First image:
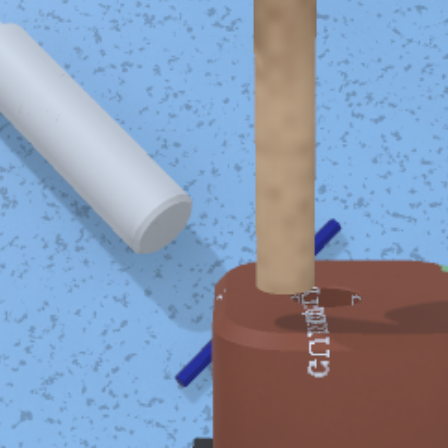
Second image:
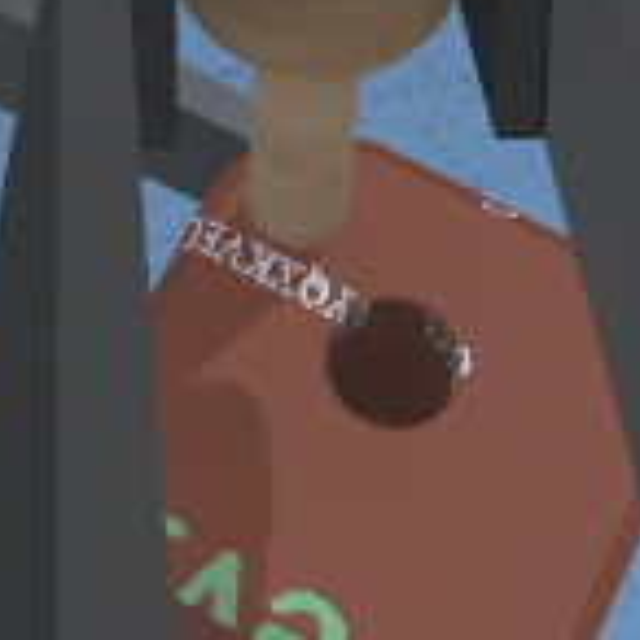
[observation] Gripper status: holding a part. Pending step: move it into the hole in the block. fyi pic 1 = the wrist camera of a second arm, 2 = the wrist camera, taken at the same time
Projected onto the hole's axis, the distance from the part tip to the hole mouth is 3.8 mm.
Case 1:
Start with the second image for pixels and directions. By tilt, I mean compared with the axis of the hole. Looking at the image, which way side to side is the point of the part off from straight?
Right
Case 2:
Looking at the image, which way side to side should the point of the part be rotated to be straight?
Left
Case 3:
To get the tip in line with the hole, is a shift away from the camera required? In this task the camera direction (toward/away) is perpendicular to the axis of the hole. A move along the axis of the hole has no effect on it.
no
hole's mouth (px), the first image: [326, 296]
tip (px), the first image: [285, 285]
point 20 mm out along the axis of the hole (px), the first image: [331, 115]
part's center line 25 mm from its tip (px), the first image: [285, 38]
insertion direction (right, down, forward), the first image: [0.00, 0.95, 0.31]
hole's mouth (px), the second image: [393, 361]
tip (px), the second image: [297, 200]
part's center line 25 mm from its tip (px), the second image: [311, 20]
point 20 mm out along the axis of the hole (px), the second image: [423, 247]
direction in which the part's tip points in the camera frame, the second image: [0.01, 0.56, 0.83]
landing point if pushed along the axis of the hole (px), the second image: [293, 222]
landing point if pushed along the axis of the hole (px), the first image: [285, 320]
